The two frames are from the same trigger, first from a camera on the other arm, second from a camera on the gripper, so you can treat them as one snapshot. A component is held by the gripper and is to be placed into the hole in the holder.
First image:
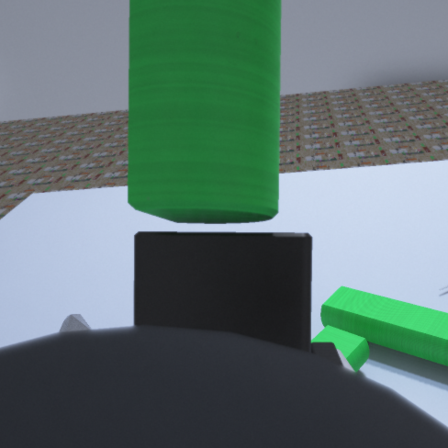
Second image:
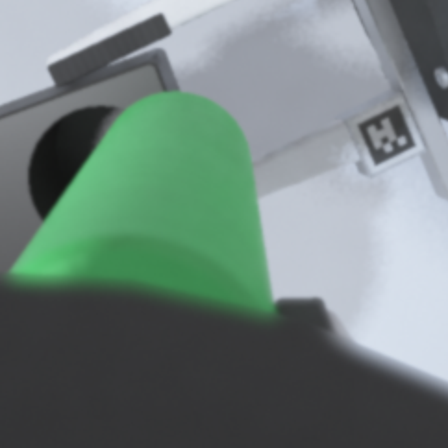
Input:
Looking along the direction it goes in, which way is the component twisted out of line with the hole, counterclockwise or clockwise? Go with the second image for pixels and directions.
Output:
It's twisted 2° clockwise out of line.
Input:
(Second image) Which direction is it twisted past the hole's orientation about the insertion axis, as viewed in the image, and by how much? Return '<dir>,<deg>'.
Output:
clockwise,2
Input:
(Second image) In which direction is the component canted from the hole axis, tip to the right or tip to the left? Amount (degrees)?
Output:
right, 1°
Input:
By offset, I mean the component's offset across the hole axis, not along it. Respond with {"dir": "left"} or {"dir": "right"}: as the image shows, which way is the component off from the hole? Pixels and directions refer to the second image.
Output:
{"dir": "right"}
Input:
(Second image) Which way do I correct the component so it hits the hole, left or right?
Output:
left
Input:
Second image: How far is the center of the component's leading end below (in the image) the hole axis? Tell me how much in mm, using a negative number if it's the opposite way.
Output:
-3.8
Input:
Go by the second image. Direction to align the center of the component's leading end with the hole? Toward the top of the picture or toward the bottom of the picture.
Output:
down
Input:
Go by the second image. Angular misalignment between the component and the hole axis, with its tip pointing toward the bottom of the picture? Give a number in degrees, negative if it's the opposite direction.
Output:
0
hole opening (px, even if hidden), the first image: [221, 236]
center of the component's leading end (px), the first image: [197, 217]
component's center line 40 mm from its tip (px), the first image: [199, 17]
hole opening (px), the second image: [103, 179]
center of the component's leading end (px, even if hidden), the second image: [176, 165]
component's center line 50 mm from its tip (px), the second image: [164, 219]
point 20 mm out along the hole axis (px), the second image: [93, 198]
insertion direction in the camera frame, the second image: [-0.02, -0.21, 0.98]
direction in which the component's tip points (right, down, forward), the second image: [-0.01, -0.22, 0.98]
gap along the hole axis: 3.1 mm
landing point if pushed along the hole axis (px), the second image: [177, 162]
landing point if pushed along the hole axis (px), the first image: [197, 232]
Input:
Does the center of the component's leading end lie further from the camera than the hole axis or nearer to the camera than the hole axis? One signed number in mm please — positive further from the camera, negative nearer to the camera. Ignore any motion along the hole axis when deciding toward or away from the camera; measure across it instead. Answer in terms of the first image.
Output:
-16.1
